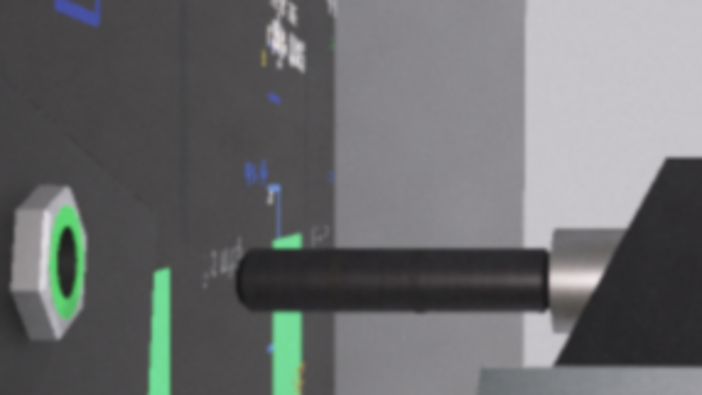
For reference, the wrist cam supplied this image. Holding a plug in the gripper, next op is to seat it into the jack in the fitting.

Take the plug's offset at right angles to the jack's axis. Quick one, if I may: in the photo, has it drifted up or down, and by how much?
Down, 2 mm
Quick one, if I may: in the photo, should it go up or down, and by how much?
Up, 2 mm
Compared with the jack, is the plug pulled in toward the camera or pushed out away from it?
Pushed out
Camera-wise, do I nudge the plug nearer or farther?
nearer
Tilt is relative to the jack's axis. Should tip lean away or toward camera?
toward
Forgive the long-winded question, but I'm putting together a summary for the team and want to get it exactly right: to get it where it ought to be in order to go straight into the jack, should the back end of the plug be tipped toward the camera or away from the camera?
Away
